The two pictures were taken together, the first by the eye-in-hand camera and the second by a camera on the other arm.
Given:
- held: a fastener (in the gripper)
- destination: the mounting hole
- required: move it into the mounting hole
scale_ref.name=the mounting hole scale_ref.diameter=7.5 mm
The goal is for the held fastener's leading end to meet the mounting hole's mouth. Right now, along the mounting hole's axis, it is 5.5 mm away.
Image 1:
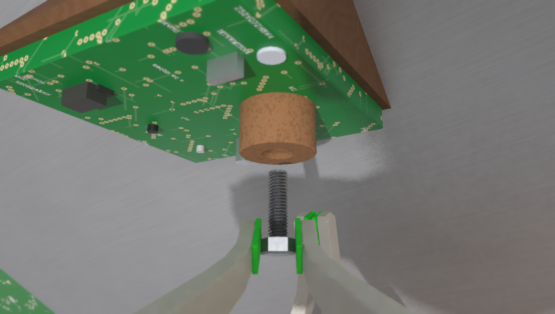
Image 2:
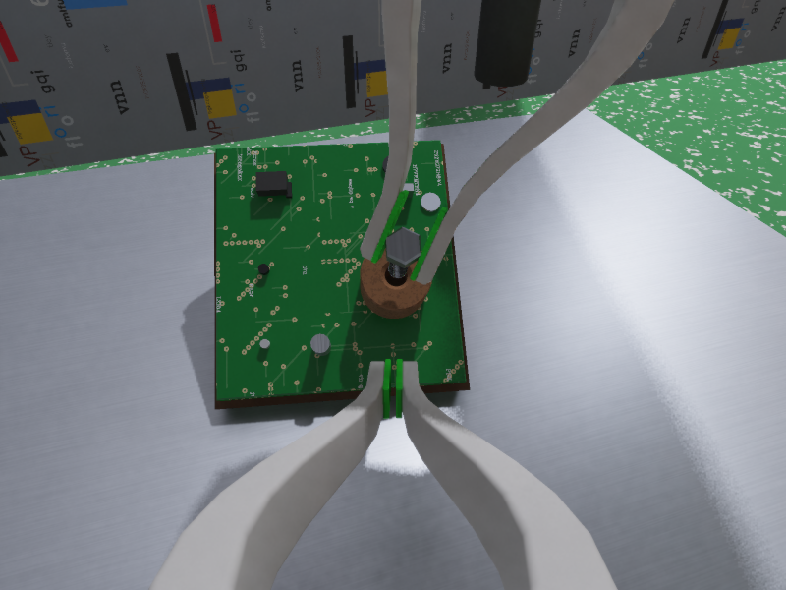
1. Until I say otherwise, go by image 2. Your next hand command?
It's lined up and straight, so guide it straight in.
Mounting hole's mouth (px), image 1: (277, 154)
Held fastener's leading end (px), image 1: (277, 171)
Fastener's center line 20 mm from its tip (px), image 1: (278, 238)
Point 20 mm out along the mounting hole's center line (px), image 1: (277, 219)
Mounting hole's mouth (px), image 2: (396, 274)
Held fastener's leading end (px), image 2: (397, 269)
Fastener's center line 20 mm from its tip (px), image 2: (402, 250)
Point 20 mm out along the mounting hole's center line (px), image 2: (401, 256)
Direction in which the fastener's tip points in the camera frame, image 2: [-0.06, 0.22, 0.97]
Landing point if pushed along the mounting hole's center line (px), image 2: (396, 274)
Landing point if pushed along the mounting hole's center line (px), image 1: (277, 154)
